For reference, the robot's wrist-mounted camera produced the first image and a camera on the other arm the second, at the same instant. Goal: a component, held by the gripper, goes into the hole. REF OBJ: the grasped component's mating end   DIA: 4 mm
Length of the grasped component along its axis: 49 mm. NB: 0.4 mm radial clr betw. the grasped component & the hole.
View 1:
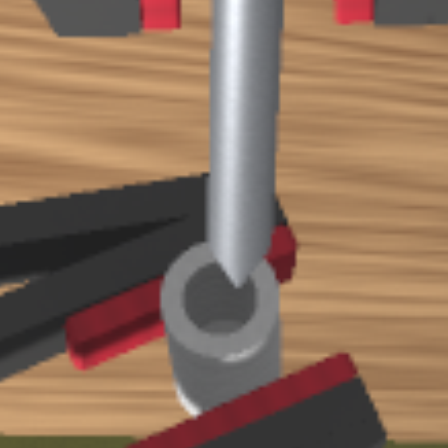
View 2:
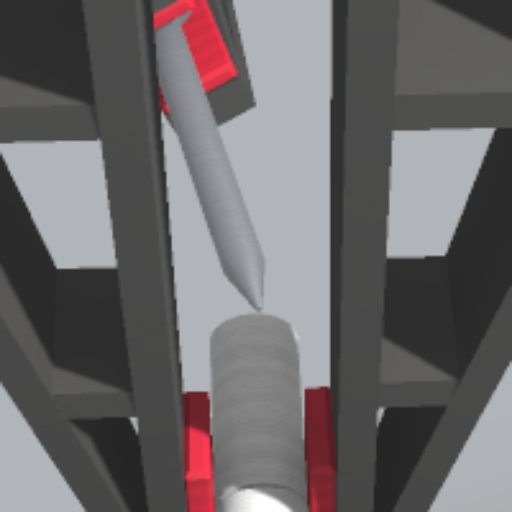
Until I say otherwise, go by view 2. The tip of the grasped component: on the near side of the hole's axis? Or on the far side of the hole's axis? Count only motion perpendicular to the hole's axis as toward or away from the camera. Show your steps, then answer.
View 2: leading end at (259, 309), hole at (254, 341)
View 1: leading end at (238, 282), hole at (220, 298)
Let g be the gap along the axis, d the offset away from view 2's camera, and s the offset to the right in view 2
s ≈ 0.6 mm
In view 2 it looks 2.9 mm out along the axis: 0.79 g - 0.61 d = 2.9
In view 1 it looks 1.3 mm across the axis (right is positive): 0.95 d + 0.31 s = 1.3
Solving: g = 4.6 mm, d = 1.2 mm
=> far side

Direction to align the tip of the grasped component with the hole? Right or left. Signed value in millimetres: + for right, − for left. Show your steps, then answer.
Leading end at (259, 309), hole at (254, 341)
Gap along the axis ≈ 4.5 mm
Pushed straight in, it lands at (260, 348)
Its miss has a component of 6.5 px right
Scale that way ≈ 11.29 px/mm
Offset = 6.5 / 11.29 = 0.6 mm
=> -0.6

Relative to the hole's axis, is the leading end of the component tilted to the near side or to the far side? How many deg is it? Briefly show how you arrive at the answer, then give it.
Leading end at (259, 309)
30 mm back along its center line: (188, 106)
If it were straight, that would be at (248, 70)
The difference has a component of 27.7 px to the far side
At about 7.31 px/mm, that's 27.7 / 7.31 = 3.8 mm
Its tail end leans asin(3.8 / 30) = 7° that way, so its leading end points to the near side
=> 7° to the near side
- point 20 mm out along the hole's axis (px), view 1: (211, 219)
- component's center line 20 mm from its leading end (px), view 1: (243, 125)
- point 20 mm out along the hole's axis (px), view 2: (246, 172)
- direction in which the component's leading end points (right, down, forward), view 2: [0.26, 0.74, -0.63]
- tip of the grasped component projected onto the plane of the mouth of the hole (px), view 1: (239, 299)

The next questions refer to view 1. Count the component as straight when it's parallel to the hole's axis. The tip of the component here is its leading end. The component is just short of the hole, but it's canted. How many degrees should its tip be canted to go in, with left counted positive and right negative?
-2°

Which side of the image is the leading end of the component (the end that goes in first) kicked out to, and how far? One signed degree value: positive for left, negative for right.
2°
